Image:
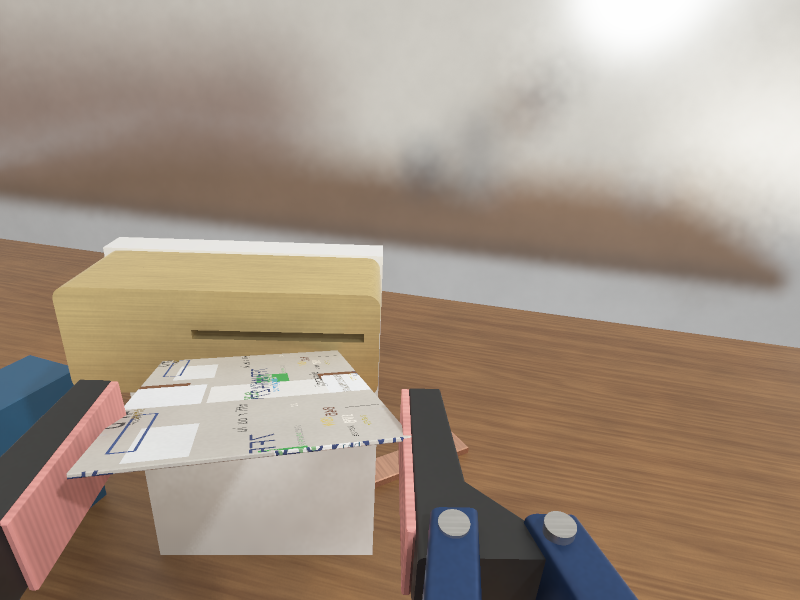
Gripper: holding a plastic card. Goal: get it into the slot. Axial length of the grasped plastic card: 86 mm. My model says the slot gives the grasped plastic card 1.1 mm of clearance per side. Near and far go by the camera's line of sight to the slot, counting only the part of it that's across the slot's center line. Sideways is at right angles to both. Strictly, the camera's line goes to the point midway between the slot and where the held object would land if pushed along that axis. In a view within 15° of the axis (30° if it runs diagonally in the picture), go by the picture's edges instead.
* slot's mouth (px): (278, 336)
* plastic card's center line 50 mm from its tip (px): (253, 397)
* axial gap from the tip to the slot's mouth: 6 mm
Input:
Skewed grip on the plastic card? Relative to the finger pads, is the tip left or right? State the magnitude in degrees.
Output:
left, 14 degrees
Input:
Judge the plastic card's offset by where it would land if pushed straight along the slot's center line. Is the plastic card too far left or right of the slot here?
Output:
left
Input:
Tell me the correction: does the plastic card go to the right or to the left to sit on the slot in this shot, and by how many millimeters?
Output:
To the right, 5 millimeters
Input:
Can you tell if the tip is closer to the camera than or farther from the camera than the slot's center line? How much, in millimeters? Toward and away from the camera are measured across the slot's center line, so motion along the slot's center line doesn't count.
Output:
farther, 7 mm
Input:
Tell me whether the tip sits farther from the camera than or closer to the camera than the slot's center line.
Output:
farther
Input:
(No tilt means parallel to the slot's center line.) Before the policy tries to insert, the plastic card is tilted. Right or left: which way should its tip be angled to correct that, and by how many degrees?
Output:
Right, 5 degrees
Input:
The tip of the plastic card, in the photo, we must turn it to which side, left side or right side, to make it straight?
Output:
right
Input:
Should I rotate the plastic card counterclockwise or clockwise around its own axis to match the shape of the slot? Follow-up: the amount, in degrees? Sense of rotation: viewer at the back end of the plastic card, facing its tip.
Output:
0 degrees
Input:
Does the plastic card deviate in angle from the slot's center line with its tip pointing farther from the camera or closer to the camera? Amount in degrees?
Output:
farther, 22 degrees
